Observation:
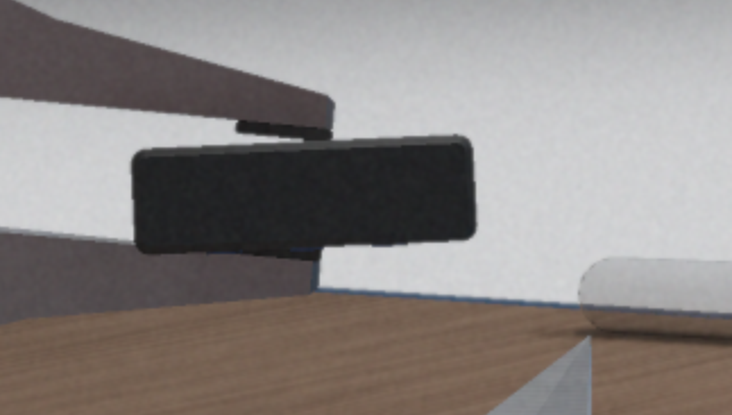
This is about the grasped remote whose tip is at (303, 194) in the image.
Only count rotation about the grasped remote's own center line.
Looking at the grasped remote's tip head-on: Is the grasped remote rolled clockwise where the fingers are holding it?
no
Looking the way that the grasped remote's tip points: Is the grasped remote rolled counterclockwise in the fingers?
no
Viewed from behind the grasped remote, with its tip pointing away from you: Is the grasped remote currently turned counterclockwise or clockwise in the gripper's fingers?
clockwise
